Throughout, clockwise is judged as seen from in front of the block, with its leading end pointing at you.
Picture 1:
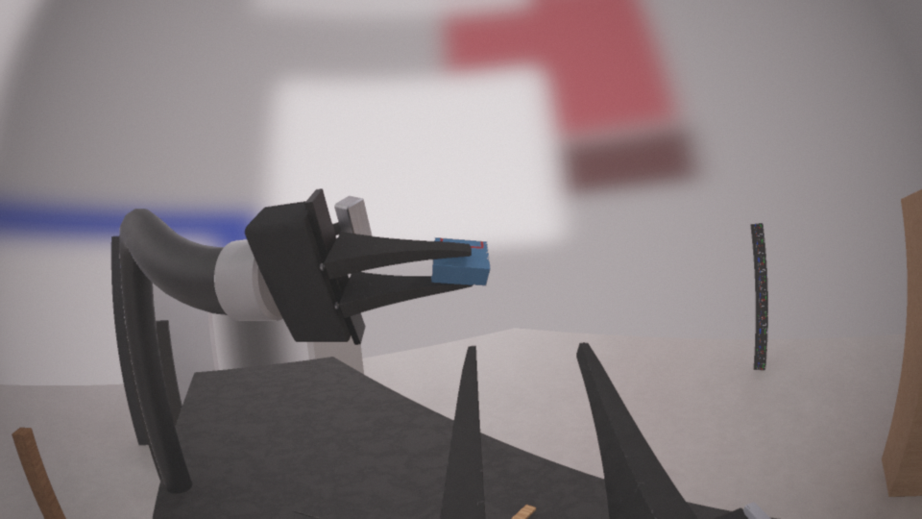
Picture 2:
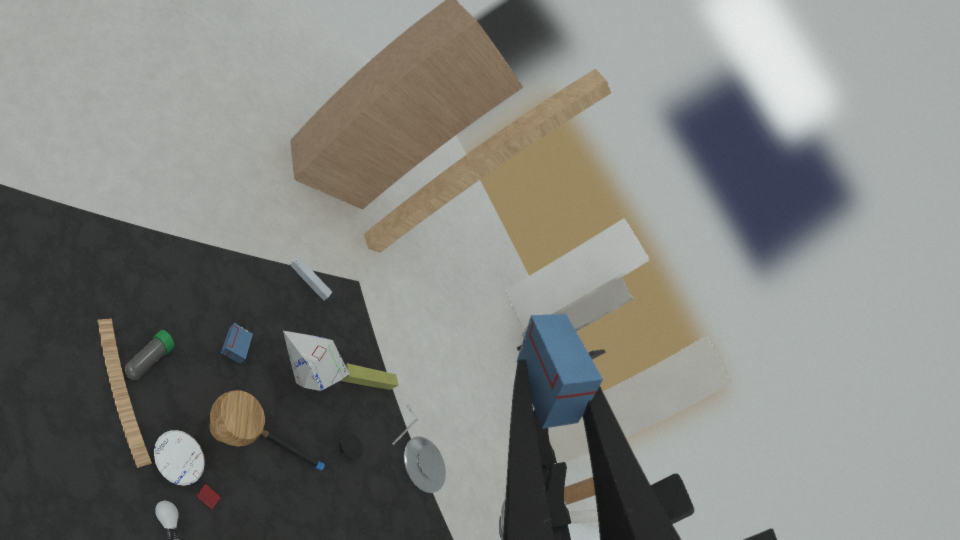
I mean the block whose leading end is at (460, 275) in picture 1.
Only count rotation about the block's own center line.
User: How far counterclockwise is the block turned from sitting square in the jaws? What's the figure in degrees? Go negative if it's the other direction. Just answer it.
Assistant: -12
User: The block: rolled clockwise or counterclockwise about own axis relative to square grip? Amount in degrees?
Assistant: clockwise, 12°
